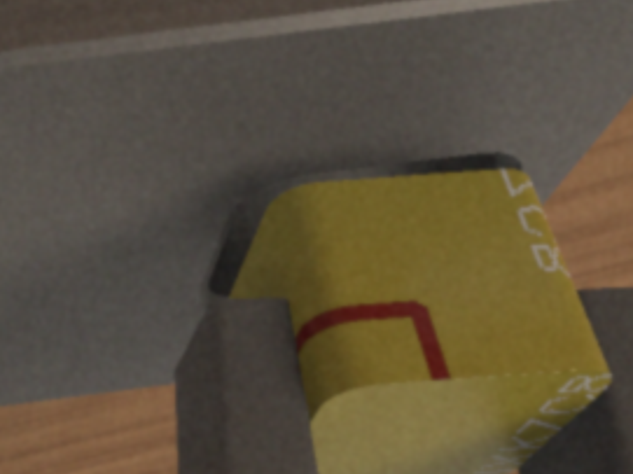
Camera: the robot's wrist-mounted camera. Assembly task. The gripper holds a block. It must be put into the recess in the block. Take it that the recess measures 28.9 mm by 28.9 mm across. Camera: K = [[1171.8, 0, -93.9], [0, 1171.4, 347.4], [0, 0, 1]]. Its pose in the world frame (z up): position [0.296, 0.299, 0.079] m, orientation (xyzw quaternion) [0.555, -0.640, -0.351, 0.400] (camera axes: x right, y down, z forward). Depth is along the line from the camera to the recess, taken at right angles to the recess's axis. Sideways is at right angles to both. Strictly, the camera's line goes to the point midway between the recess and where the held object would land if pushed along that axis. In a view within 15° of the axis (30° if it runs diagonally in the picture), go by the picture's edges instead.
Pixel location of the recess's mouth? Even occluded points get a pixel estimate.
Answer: (347,243)
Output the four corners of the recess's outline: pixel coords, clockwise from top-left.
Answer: (255,191), (518,157), (422,286), (204,314)
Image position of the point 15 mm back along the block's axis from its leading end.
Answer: (405,371)
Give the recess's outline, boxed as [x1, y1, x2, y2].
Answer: [204, 157, 518, 314]
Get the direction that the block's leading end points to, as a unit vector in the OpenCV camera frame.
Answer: [-0.07, -0.87, 0.49]
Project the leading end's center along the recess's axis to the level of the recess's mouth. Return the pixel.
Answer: (350,202)
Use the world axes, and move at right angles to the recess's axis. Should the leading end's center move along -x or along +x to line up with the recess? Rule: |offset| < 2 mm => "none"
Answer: -x
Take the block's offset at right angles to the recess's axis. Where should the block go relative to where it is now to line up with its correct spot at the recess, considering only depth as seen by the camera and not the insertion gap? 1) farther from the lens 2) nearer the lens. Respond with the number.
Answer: 1
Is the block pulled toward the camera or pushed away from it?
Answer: pulled
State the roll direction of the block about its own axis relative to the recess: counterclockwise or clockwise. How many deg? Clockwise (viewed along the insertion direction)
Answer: 1.5° clockwise
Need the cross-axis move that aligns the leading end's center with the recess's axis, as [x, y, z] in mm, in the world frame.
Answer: [-9.5, -2.2, 0.0]
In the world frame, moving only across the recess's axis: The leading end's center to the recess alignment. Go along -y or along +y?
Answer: -y
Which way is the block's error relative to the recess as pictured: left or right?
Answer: Right
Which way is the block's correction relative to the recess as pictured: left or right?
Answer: Left
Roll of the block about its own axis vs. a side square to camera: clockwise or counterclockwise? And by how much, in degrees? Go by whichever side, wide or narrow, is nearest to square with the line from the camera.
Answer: 26.3° clockwise
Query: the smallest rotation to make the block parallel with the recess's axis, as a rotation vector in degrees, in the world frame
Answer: [3, -3, 0]
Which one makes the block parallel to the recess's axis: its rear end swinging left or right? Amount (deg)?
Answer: 1.2° right
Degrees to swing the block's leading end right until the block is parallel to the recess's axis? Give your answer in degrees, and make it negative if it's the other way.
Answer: -1.2
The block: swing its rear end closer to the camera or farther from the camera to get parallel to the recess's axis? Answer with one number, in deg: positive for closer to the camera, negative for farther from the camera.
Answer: -4.3
